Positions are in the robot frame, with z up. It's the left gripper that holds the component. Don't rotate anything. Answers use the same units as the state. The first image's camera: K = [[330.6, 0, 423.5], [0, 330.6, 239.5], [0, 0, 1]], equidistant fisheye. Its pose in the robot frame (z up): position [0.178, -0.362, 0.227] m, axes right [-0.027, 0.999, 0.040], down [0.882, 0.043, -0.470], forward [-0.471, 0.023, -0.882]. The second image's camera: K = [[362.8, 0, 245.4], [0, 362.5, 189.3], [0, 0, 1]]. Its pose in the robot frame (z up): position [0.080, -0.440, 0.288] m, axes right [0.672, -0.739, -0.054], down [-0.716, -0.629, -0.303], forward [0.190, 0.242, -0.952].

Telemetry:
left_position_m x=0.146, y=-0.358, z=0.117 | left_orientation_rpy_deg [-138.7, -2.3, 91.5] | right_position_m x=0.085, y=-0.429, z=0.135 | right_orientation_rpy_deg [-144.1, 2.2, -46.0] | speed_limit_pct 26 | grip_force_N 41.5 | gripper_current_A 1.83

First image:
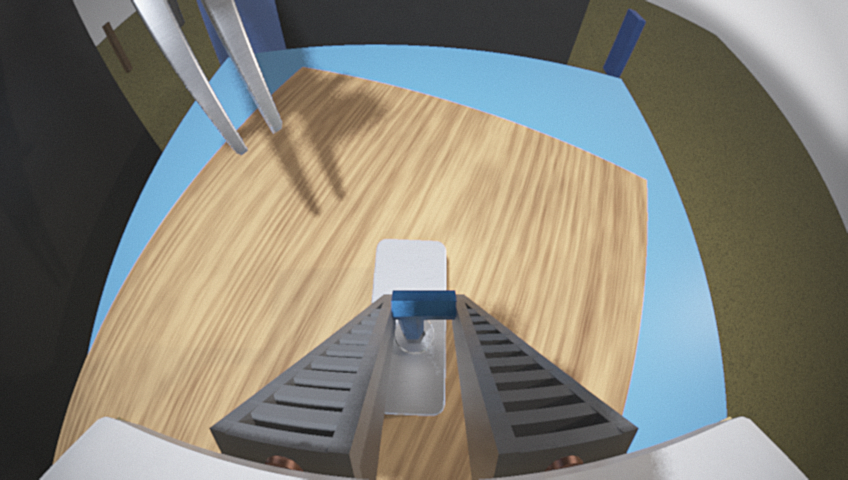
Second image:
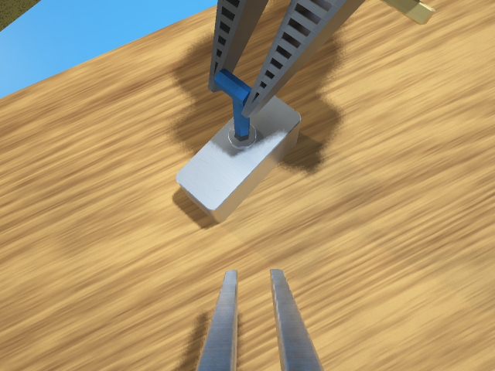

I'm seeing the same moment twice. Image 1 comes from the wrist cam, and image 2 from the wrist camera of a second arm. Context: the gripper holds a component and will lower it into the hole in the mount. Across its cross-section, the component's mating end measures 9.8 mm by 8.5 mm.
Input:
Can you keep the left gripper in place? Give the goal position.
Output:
x=0.146, y=-0.358, z=0.117
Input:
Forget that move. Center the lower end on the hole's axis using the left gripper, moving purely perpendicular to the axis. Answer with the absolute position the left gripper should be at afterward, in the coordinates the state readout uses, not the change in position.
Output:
x=0.146, y=-0.357, z=0.117
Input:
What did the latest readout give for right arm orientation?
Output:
[-144.1, 2.2, -46.0]
